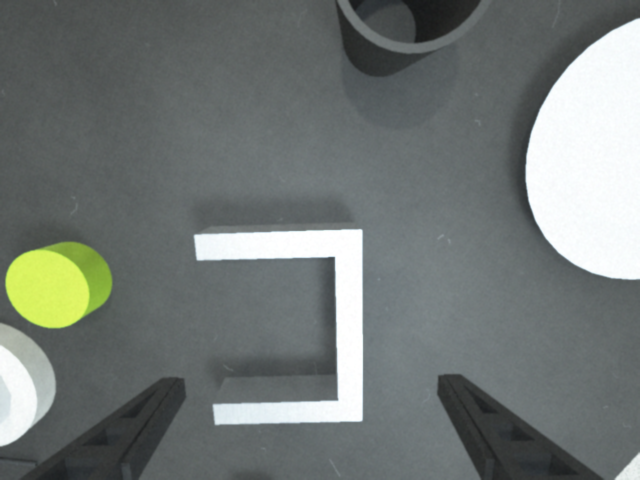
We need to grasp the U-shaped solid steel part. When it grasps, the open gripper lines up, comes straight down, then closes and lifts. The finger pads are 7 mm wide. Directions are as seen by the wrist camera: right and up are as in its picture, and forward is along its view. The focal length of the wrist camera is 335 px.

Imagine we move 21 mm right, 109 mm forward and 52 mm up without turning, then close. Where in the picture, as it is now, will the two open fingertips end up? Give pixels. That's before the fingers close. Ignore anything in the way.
(287, 229) and (410, 228)

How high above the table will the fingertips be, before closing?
8 mm

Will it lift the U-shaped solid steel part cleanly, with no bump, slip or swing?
No.
